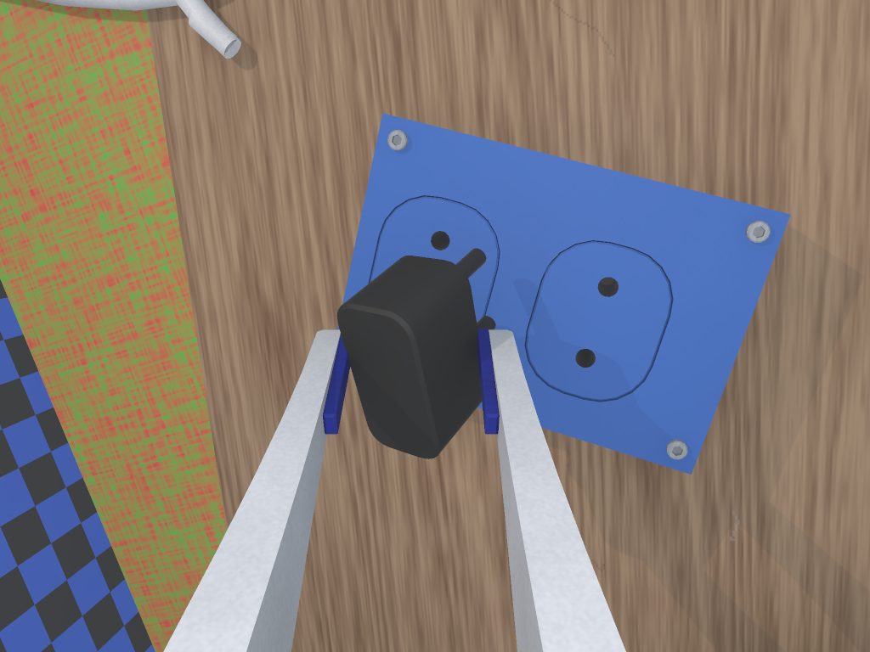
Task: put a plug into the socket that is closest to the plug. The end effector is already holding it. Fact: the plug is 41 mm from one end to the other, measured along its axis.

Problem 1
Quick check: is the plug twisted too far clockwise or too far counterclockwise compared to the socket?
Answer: counterclockwise
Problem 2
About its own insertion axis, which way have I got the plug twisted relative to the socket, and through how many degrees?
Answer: Counterclockwise, through 15 degrees.
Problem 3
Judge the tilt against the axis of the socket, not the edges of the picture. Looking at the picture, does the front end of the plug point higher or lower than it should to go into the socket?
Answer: higher
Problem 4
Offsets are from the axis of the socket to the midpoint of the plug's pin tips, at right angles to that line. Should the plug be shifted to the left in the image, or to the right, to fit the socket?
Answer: It should be shifted to the left.
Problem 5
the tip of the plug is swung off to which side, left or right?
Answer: right
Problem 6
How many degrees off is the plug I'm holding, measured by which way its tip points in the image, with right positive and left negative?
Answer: 21°
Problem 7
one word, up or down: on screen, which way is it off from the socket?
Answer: down
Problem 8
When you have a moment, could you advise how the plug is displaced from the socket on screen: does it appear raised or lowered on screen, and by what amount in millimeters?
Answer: Lowered, 2.0 mm
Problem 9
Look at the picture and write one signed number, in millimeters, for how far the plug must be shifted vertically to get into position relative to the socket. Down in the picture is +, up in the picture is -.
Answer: -2.0 mm
